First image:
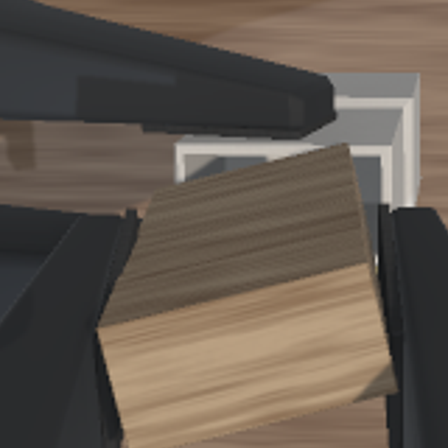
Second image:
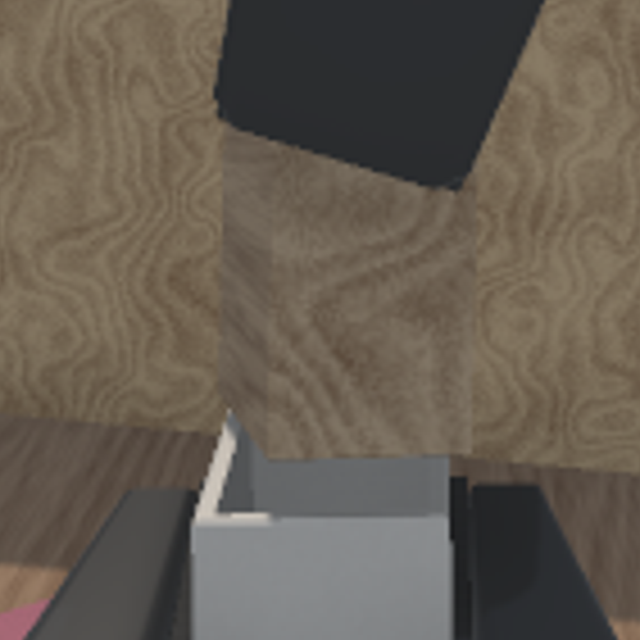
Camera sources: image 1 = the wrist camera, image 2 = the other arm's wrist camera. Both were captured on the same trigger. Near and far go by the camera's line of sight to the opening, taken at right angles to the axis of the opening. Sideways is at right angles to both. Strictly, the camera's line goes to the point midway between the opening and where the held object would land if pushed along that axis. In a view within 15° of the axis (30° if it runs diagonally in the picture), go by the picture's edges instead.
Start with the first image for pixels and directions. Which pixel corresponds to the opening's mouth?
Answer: (282, 205)
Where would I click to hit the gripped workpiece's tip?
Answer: (263, 211)
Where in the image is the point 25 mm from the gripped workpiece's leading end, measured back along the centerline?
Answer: (258, 267)
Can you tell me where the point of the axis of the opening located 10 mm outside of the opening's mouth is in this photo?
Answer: (272, 223)
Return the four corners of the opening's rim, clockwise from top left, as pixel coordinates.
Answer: (183, 154), (381, 155), (382, 256), (186, 254)
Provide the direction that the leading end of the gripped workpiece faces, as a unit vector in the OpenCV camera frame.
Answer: [-0.05, -0.08, 1.00]
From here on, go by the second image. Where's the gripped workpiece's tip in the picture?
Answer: (334, 422)
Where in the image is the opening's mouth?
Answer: (332, 446)
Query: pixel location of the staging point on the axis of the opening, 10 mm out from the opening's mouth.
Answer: (330, 321)
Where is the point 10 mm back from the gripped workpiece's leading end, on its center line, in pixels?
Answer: (337, 292)
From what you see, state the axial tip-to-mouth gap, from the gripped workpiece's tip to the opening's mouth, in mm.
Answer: 3
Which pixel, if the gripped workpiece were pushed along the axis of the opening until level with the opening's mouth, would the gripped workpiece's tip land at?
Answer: (335, 456)
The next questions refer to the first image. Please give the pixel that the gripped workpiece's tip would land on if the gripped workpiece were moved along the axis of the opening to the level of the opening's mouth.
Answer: (266, 207)
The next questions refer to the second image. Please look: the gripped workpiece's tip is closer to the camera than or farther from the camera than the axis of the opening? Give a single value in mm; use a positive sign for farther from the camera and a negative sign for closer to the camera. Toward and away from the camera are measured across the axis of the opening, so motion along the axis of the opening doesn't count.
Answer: -2
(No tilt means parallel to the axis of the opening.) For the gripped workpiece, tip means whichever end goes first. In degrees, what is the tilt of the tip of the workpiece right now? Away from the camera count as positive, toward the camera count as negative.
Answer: -8°
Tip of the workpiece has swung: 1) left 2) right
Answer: 1
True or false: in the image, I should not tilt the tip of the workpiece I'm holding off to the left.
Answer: True
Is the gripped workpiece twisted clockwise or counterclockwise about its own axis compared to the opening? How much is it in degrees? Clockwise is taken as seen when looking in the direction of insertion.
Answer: 12° counterclockwise
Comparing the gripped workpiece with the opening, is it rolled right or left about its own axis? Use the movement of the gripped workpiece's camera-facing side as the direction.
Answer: right
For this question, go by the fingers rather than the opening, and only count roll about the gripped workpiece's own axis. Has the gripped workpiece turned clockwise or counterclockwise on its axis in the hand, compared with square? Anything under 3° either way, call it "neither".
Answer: counterclockwise
